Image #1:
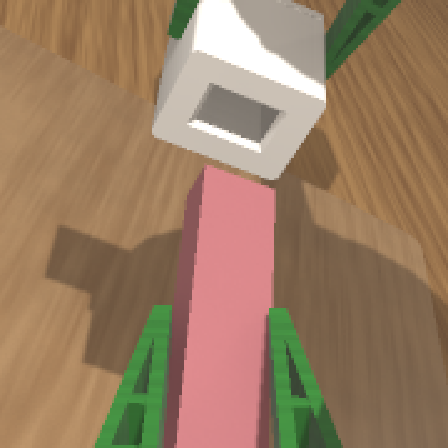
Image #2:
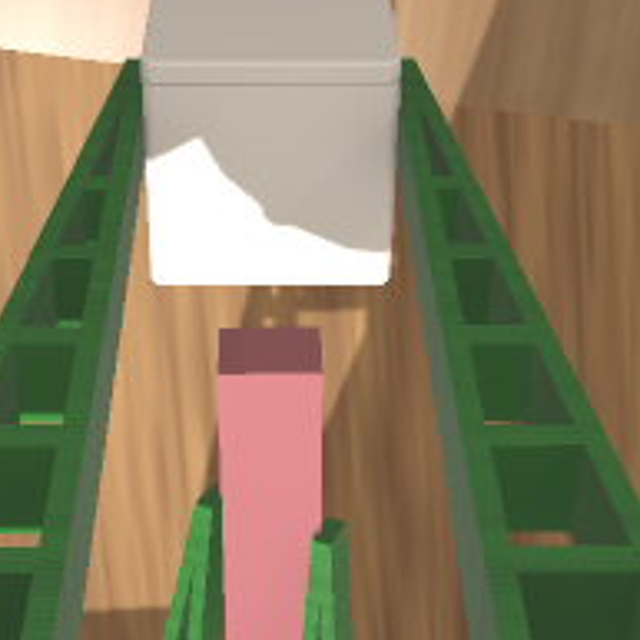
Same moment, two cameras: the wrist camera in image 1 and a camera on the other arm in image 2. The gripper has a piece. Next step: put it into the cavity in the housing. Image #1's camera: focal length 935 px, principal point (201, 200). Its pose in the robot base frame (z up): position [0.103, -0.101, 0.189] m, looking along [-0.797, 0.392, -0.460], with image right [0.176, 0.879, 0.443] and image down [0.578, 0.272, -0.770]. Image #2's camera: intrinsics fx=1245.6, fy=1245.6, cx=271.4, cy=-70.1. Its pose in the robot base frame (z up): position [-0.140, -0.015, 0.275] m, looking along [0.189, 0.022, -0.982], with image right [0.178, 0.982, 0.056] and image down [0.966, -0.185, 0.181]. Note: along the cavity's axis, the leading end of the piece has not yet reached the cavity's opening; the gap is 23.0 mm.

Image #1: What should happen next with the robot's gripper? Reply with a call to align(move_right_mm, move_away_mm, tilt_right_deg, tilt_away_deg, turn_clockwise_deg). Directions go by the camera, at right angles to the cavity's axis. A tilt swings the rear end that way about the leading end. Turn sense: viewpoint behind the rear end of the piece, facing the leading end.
align(0.0, 0.0, 0, 0, 0)
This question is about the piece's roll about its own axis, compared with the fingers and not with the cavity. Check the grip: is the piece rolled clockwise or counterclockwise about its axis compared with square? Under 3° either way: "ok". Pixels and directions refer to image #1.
Clockwise
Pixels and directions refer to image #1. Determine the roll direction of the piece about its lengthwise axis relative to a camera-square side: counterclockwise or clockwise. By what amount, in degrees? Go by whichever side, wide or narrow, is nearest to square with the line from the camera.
21° clockwise
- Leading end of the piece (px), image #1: (230, 192)
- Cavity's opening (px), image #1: (236, 118)
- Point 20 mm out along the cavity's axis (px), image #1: (231, 181)
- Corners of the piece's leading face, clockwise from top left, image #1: (205, 163), (275, 189), (254, 219), (186, 195)
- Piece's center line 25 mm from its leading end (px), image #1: (223, 288)
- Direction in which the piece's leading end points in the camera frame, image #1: [0.07, -0.70, 0.71]
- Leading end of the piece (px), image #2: (269, 349)
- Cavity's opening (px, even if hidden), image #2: (270, 222)
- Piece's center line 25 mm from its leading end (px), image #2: (271, 473)
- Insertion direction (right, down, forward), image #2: [0.00, -0.91, -0.41]
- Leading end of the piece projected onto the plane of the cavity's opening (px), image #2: (270, 222)
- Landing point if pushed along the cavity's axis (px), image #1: (236, 118)
